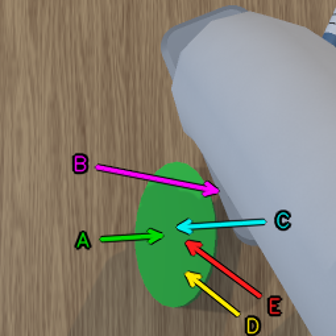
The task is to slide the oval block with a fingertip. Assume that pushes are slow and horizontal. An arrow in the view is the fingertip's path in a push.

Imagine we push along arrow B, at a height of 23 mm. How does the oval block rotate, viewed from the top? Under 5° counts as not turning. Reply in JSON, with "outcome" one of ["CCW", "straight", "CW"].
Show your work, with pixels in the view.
The push goes from (97, 167) to (216, 190).
In the view, it goes mostly right.
The center of mass is at (177, 235).
The push's line passes above the center of mass.
Pushing right, above the center of mass, turns it clockwise.
Answer: {"outcome": "CW"}
